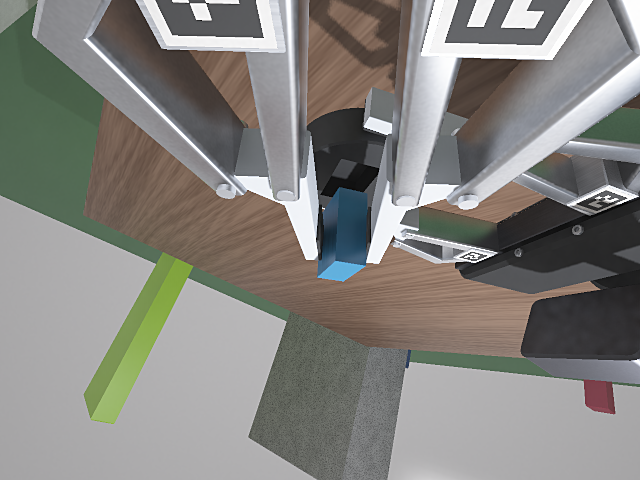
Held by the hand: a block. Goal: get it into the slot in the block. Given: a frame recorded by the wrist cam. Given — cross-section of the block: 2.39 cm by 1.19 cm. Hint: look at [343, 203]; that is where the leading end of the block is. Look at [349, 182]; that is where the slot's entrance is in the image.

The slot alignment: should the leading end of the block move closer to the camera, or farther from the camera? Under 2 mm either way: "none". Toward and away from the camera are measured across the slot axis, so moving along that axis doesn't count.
none
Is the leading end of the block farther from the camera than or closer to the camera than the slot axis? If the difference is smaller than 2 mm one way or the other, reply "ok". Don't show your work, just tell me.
ok
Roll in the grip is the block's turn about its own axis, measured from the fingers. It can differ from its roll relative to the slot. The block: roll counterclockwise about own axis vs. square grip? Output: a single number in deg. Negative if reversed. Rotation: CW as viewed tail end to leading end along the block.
-19.0
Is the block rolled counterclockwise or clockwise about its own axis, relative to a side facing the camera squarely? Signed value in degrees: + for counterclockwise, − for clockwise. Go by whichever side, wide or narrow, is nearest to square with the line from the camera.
-18.6
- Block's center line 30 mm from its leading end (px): [339, 270]
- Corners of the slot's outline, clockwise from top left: [341, 158], [382, 169], [355, 202], [320, 194]
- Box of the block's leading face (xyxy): [322, 186, 367, 217]
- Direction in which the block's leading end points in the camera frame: [0.06, -0.93, 0.37]
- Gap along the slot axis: 10.8 mm
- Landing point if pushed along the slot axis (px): [344, 182]
